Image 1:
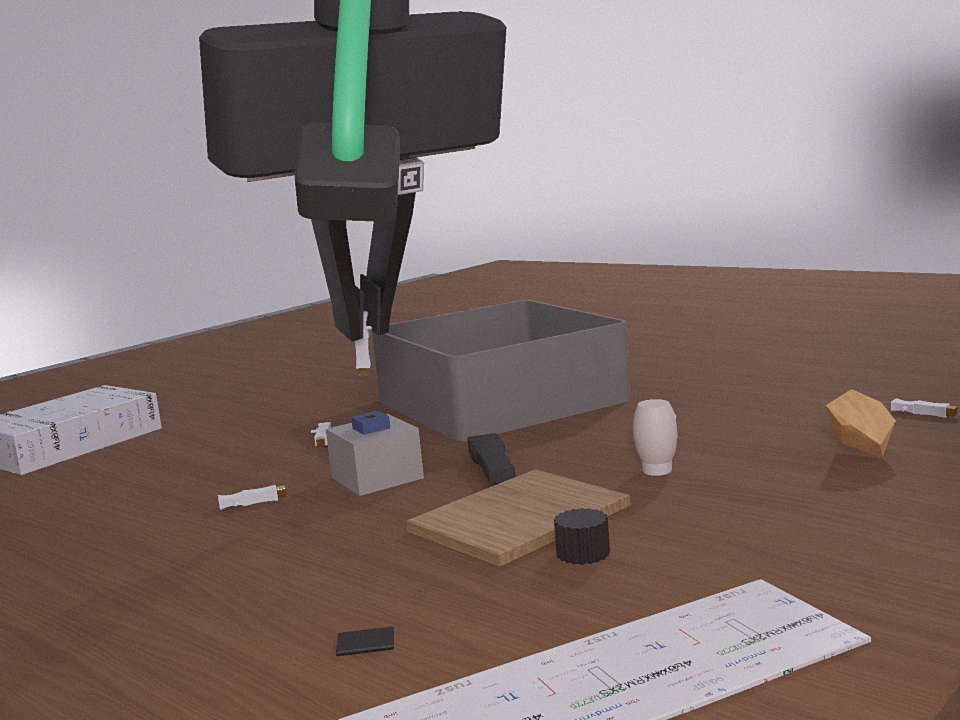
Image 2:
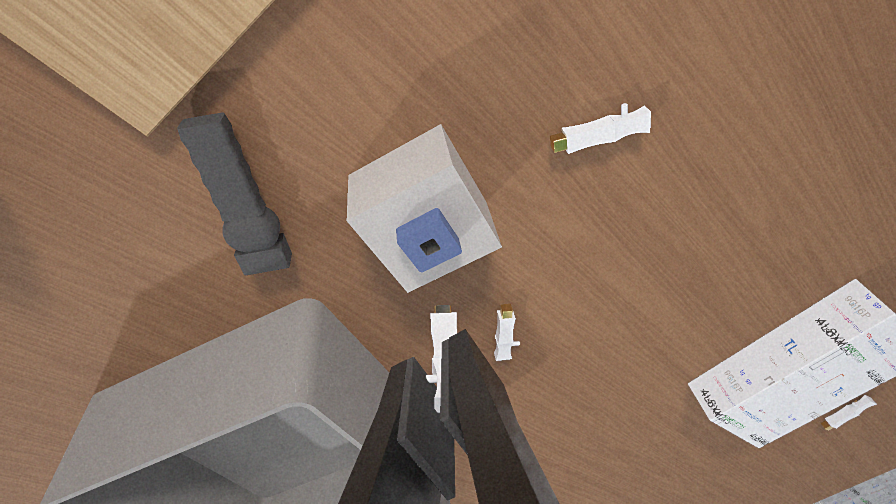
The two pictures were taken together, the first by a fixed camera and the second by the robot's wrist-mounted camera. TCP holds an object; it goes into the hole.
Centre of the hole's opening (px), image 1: (370, 416)
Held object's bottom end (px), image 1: (363, 374)
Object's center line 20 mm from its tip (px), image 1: (361, 341)
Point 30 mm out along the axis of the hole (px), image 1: (364, 367)
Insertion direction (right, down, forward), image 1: [0.09, 0.97, 0.23]
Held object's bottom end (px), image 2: (442, 311)
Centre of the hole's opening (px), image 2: (430, 247)
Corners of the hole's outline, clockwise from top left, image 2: (419, 245), (433, 238), (440, 248), (427, 255)
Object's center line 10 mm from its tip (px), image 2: (444, 332)
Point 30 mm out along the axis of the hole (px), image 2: (440, 308)
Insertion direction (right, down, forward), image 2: [-0.13, -0.63, 0.77]
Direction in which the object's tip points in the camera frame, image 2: [-0.07, -0.54, 0.84]
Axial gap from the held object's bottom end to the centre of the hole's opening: 24 mm
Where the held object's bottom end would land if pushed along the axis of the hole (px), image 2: (434, 262)
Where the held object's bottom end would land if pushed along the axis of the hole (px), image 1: (368, 413)
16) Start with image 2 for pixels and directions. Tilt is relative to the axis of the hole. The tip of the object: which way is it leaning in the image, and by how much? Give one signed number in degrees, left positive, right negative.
-3°
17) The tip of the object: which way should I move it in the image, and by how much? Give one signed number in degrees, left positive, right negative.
3°
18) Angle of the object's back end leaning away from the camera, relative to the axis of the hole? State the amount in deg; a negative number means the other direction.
-7
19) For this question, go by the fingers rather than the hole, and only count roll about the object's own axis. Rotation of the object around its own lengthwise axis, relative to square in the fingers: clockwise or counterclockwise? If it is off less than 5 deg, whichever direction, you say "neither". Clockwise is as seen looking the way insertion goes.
Clockwise
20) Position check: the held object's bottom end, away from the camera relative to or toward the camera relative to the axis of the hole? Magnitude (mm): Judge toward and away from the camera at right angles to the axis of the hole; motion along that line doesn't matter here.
Away, 7 mm
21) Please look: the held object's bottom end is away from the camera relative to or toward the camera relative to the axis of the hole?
Away
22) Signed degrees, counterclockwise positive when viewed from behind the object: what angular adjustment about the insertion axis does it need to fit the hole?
+29
